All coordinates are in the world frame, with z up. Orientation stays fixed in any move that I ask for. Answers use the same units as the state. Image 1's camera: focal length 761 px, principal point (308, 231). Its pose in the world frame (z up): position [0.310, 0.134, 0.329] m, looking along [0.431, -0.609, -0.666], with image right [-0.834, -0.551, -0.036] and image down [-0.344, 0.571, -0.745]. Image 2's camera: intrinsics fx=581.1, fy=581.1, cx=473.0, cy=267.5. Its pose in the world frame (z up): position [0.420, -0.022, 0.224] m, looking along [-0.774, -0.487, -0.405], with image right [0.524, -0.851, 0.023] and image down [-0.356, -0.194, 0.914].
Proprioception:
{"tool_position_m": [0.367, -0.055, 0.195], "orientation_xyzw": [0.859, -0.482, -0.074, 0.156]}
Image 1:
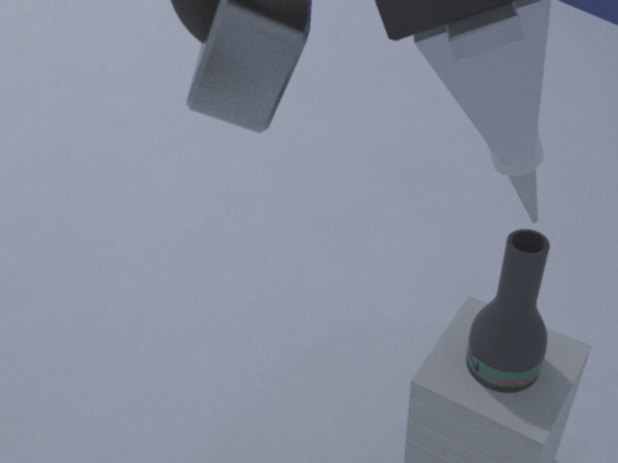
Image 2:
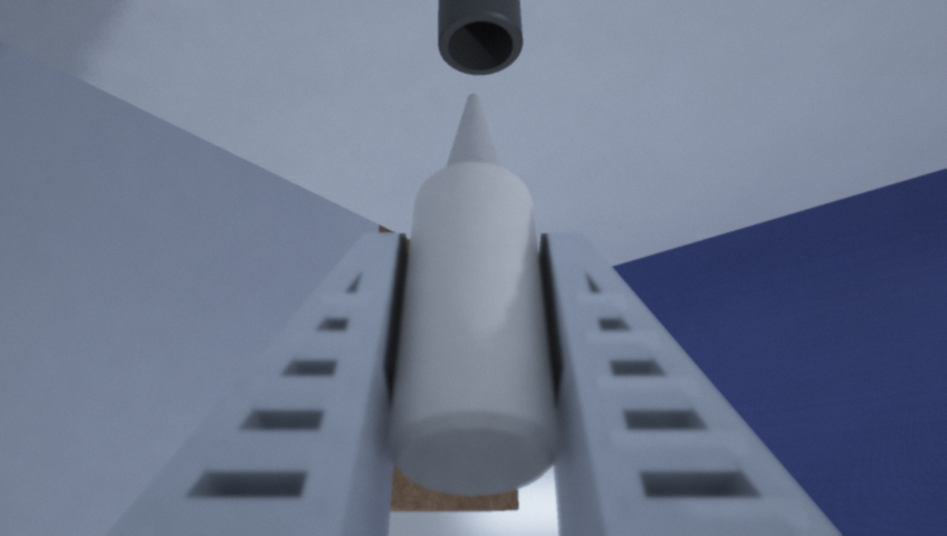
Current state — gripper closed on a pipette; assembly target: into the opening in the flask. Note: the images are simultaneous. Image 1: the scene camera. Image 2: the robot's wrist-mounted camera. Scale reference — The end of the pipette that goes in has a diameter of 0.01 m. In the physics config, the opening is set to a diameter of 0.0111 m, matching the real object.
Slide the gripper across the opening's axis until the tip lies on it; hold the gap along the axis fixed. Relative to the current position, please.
[0.001, -0.001, 0.000]
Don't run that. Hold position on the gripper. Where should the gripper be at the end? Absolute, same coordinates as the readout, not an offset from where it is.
[0.367, -0.055, 0.195]
